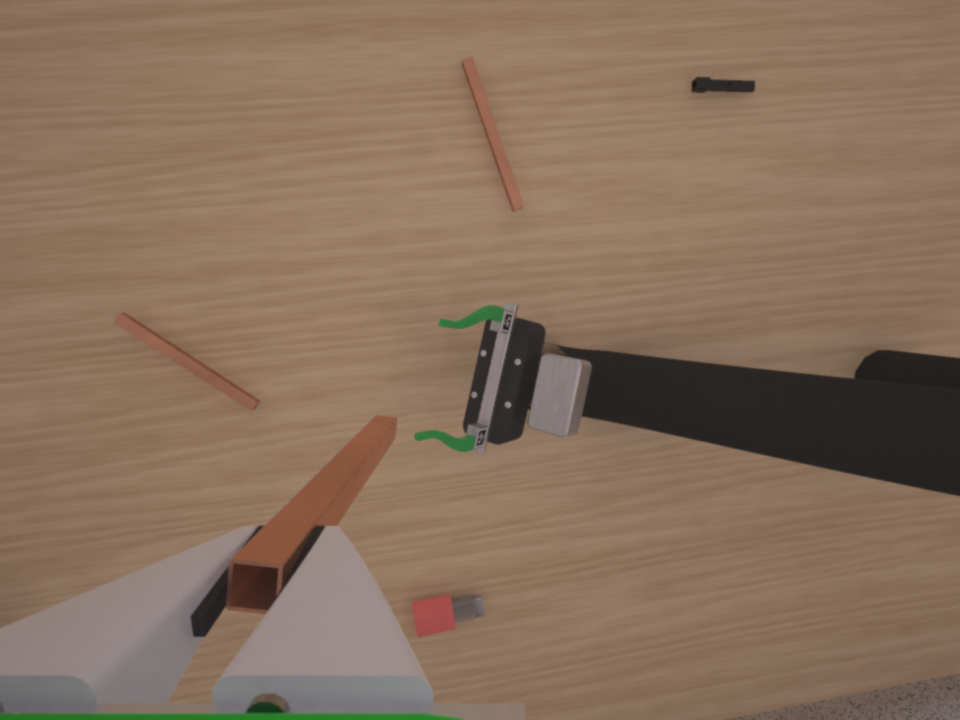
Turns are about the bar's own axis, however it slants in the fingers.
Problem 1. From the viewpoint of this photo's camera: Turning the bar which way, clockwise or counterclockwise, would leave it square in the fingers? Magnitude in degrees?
Counterclockwise, 6°
